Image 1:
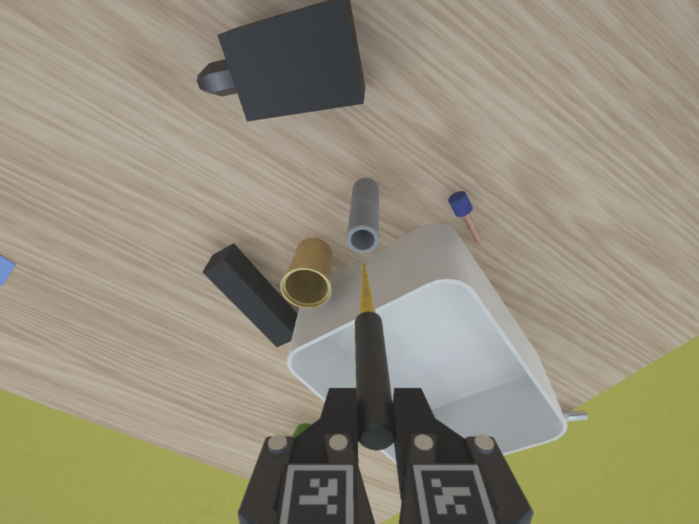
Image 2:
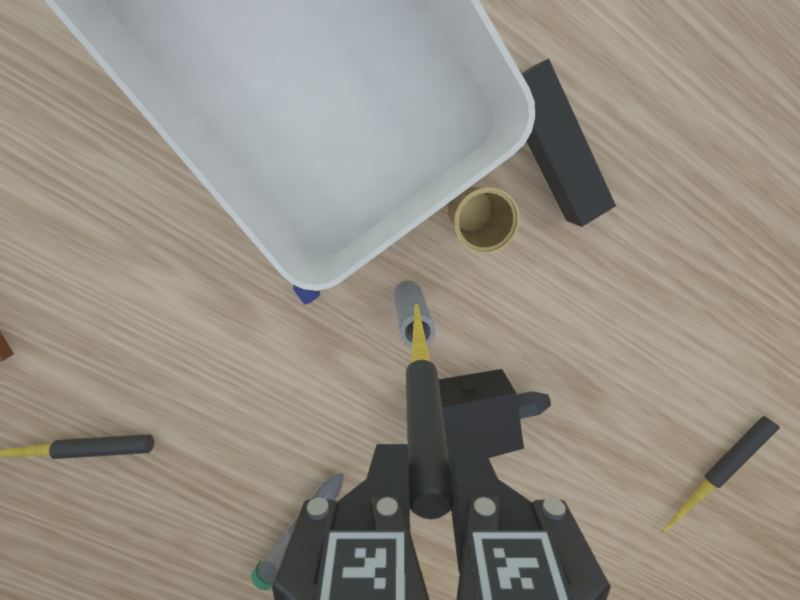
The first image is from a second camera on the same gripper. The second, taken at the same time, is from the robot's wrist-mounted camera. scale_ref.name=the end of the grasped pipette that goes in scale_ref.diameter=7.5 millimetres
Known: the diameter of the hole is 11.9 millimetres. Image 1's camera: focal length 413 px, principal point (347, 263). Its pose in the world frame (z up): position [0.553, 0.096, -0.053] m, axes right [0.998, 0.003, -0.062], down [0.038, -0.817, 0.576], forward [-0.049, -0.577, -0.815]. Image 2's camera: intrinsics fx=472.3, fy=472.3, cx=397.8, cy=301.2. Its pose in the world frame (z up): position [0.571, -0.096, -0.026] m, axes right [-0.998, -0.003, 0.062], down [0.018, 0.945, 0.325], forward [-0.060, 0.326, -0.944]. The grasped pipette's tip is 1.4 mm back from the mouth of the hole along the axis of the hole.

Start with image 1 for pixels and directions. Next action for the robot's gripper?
Tilt the grasped pipette's rear end 3 degrees left and 8 degrees away from the camera, pivoting on its leading end. Shift the grasped pipette 13.7 mm towards the camera. Then slide it straight in.
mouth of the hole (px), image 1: (362, 240)
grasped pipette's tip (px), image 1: (363, 264)
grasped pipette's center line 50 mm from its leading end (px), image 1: (368, 321)
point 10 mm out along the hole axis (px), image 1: (362, 251)
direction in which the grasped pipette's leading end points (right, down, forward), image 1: [0.00, -0.46, 0.89]
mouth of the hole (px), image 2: (417, 332)
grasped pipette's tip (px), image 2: (416, 305)
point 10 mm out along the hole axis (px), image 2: (420, 341)
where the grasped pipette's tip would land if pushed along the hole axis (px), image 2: (416, 304)
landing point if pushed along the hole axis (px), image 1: (364, 262)
